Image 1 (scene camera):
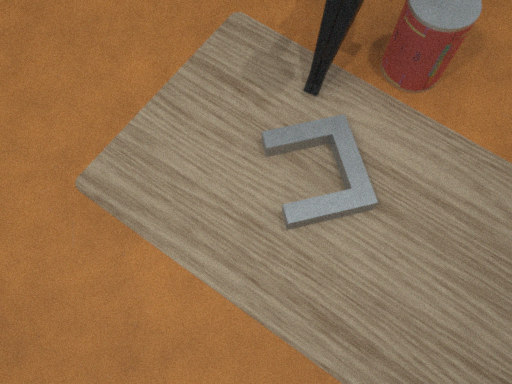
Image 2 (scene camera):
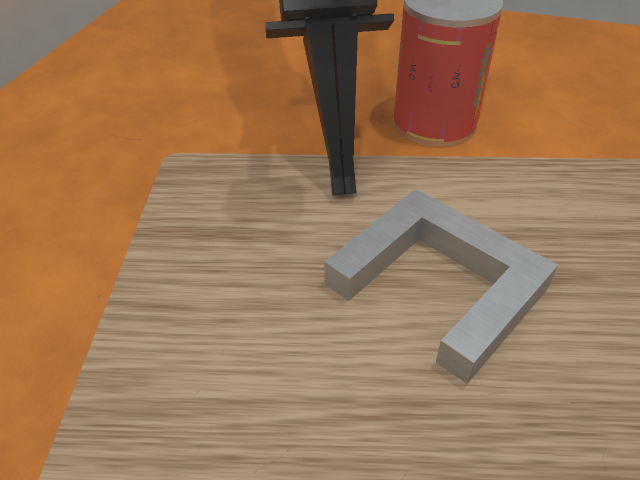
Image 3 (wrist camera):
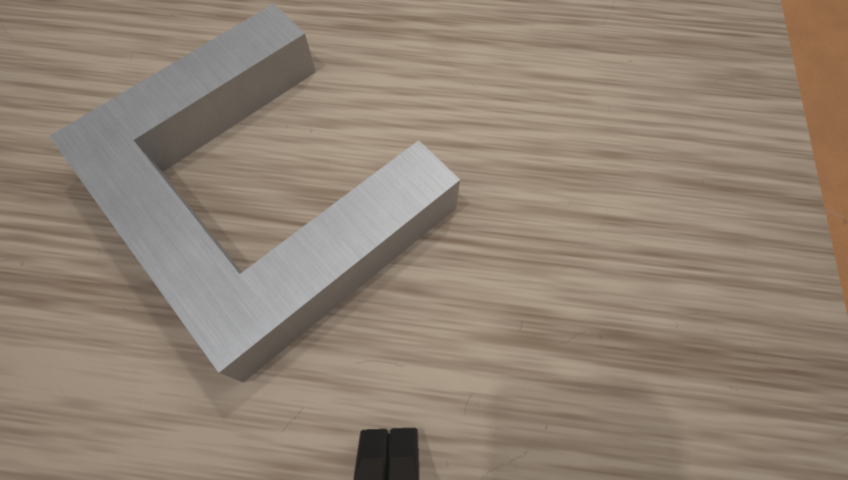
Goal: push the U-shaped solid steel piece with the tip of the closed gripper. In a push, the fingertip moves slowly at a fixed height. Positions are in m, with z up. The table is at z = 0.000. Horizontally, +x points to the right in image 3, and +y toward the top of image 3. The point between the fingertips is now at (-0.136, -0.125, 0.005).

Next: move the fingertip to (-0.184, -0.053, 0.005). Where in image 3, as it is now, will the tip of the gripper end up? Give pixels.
(262, 233)

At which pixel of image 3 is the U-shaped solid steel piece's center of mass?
(237, 189)

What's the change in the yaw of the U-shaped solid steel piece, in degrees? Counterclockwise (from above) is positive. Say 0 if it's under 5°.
0
